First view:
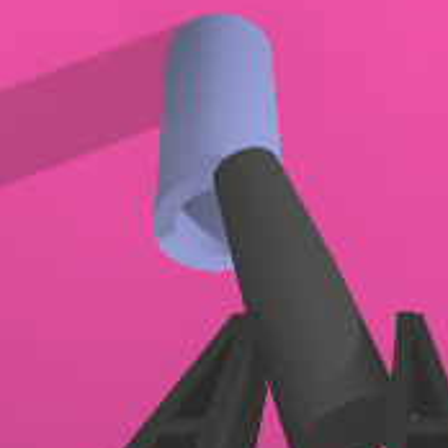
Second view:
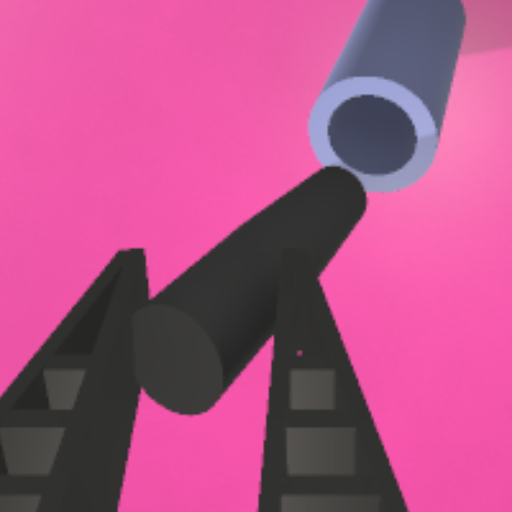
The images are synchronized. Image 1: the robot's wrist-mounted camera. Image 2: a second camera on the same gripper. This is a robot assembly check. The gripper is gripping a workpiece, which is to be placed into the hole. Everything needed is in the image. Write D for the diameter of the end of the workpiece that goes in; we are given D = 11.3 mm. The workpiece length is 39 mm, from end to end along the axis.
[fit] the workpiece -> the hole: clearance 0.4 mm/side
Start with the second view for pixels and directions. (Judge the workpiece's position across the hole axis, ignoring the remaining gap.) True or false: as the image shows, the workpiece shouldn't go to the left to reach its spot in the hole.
True
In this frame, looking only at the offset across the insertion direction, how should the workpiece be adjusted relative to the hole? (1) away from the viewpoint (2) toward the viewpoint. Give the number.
2
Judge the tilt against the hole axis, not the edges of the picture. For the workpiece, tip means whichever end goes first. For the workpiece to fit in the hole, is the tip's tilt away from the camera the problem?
Yes
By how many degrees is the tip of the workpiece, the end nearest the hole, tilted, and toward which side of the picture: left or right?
14° to the right
